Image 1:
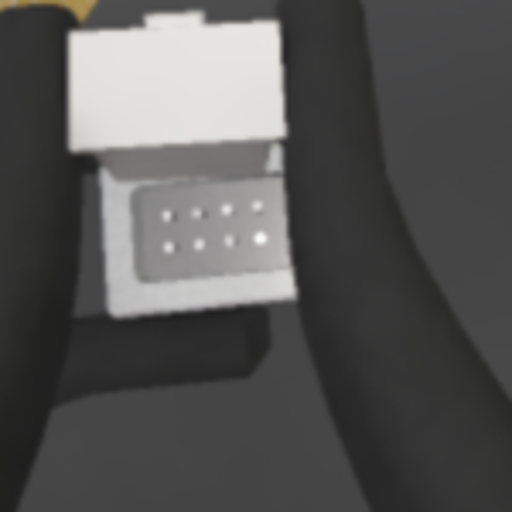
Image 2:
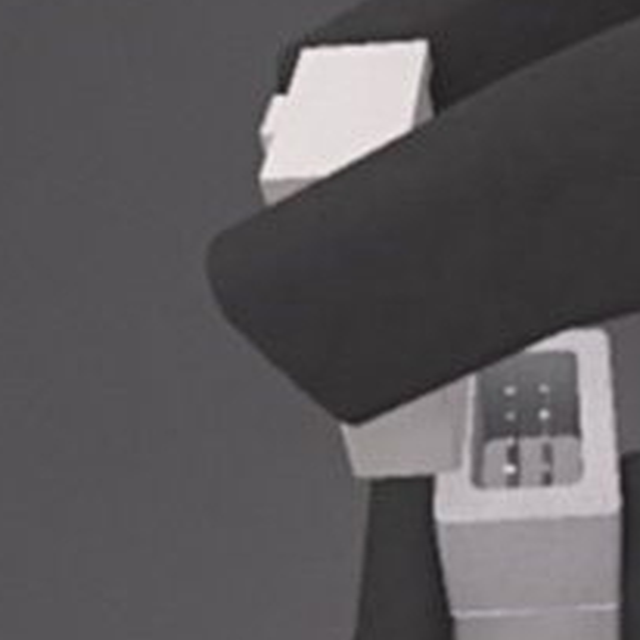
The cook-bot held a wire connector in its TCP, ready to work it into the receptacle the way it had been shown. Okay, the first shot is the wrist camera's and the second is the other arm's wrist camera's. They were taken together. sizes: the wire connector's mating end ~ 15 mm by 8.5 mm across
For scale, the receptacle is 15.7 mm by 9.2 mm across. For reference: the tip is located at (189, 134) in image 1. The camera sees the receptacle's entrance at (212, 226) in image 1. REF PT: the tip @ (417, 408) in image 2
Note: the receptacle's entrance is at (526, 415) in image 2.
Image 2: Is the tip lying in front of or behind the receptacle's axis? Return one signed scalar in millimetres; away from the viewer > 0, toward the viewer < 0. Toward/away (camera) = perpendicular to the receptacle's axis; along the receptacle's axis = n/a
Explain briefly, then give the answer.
Tip at (417, 408), receptacle at (526, 415)
Gap along the axis ≈ 3.0 mm
Pushed straight in, it lands at (421, 433)
Its miss has a component of 3.9 px toward the viewer
Scale that way ≈ 8.75 px/mm
Offset = 3.9 / 8.75 = 0.4 mm
Final answer: -0.4
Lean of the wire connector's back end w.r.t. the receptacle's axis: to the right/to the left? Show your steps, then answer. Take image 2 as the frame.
Tip at (417, 408)
20 mm back along its center line: (373, 212)
If it were straight, that would be at (386, 217)
The difference has a component of 13.3 px to the left
At about 14.07 px/mm, that's 13.3 / 14.07 = 0.9 mm
Its back end leans asin(0.9 / 20) = 3° that way, so its tip points to the right
Final answer: Left
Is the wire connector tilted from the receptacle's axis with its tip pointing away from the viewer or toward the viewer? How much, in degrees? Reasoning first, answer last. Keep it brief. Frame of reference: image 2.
Tip at (417, 408)
20 mm back along its center line: (373, 212)
If it were straight, that would be at (386, 217)
The difference has a component of 6.9 px away from the viewer
At about 8.48 px/mm, that's 6.9 / 8.48 = 0.8 mm
Its back end leans asin(0.8 / 20) = 2° that way, so its tip points toward the viewer
Final answer: Toward, 2 degrees
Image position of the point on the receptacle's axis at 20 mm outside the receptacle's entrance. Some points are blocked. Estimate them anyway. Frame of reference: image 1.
(200, 223)
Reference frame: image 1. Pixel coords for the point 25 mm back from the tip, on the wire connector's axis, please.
(178, 92)
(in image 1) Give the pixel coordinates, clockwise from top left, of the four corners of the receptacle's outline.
(128, 186), (288, 170), (297, 268), (134, 285)
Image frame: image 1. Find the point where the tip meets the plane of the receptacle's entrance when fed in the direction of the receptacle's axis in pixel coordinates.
(191, 136)
